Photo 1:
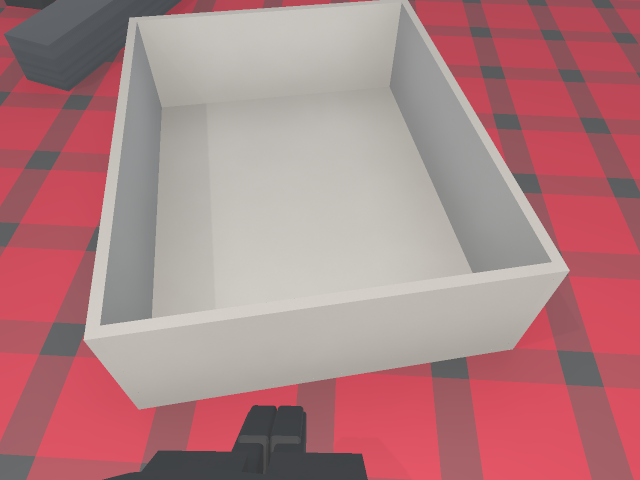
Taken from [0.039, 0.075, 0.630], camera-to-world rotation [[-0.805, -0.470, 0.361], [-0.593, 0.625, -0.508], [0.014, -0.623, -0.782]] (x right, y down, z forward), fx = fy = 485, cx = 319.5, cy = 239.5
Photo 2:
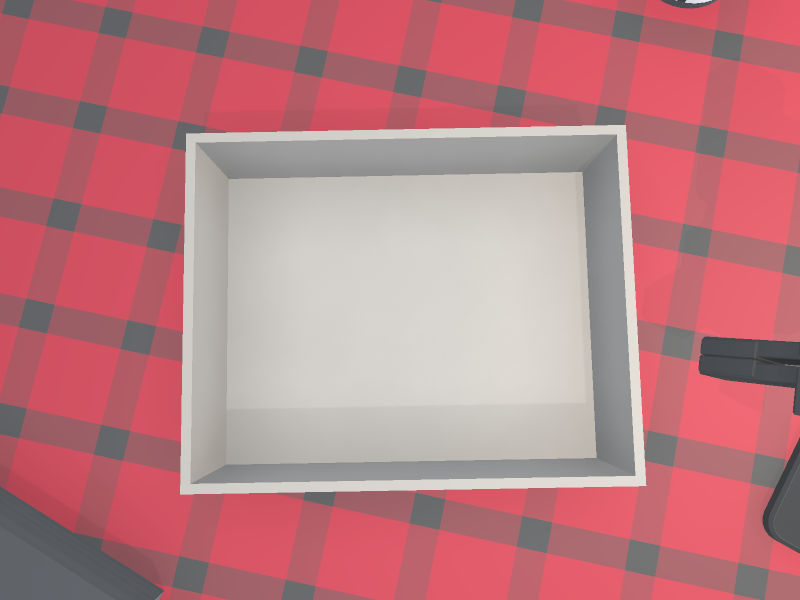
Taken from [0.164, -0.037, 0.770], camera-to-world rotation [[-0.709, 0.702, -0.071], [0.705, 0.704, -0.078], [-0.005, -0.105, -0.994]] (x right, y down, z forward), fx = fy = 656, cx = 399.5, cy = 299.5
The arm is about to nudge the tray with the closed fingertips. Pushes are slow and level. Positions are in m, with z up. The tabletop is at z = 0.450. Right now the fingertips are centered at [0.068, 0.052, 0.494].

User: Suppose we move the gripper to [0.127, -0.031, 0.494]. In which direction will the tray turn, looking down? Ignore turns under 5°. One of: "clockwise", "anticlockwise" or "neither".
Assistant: neither

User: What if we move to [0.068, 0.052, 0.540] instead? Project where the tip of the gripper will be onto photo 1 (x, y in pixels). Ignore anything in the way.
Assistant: [263, 387]

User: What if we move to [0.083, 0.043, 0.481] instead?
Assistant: [259, 409]

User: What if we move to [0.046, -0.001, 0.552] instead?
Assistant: [499, 232]

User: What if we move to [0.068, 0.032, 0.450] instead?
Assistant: [319, 440]

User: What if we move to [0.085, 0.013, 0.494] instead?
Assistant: [313, 316]

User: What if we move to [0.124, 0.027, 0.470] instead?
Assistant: [205, 321]

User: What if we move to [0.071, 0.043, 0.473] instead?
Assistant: [292, 442]
